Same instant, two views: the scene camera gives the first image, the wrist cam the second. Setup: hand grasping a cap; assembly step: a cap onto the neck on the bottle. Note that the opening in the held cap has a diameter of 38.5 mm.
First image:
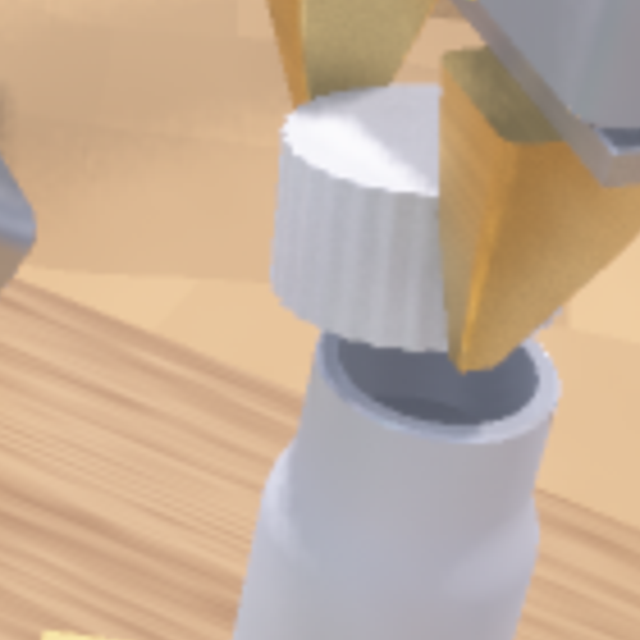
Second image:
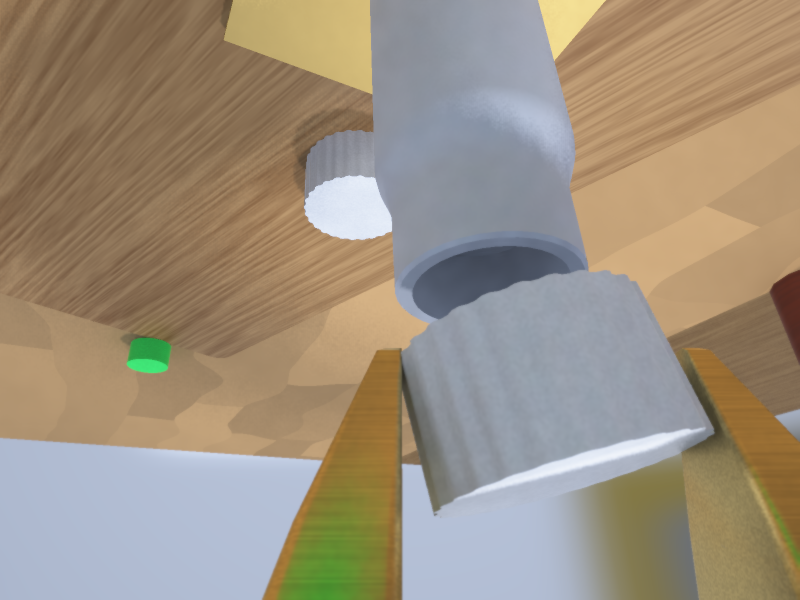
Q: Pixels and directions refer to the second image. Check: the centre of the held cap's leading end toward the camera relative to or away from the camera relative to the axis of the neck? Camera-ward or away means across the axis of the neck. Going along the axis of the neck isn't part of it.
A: toward

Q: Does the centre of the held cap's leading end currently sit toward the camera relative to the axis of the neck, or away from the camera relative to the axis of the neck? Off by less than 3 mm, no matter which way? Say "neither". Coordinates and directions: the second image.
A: toward

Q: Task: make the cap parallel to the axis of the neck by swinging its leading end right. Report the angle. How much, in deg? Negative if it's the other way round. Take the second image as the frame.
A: 11

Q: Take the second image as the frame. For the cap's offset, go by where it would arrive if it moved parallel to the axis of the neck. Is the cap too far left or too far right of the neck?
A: right
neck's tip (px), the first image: (438, 363)
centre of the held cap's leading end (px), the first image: (415, 289)
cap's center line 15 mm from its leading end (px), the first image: (425, 196)
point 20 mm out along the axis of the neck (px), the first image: (464, 255)
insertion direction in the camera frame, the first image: [-0.07, 0.76, 0.64]
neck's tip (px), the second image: (490, 290)
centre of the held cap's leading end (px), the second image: (516, 339)
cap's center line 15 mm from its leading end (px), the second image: (547, 421)
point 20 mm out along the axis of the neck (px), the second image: (504, 387)
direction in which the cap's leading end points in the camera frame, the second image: [-0.24, -0.85, 0.47]
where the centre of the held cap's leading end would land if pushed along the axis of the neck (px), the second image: (506, 275)
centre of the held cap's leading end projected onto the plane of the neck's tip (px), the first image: (399, 360)

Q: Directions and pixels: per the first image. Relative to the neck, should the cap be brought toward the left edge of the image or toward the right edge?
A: It should be brought toward the right edge.

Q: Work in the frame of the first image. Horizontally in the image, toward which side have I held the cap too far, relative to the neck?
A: The left.
